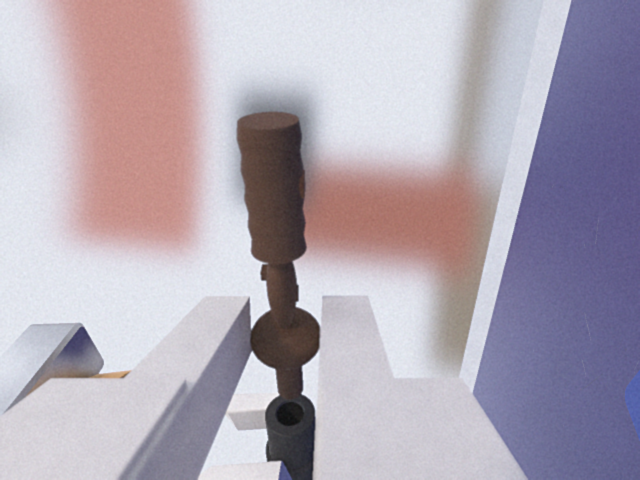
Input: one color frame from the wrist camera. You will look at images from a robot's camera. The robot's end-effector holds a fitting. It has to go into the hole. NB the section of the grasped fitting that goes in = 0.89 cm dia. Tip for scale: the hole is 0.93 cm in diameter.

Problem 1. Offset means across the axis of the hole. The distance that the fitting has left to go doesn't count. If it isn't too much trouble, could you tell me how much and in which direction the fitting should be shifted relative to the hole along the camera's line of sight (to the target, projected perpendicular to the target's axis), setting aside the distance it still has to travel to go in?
4 mm toward the camera
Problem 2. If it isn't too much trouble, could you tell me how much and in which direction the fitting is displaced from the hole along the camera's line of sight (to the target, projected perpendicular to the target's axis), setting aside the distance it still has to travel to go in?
4 mm away from the camera
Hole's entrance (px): [290, 412]
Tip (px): [290, 389]
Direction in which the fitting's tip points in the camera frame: [0.02, 0.85, 0.53]
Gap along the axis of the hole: 8 mm
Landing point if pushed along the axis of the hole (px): [291, 403]
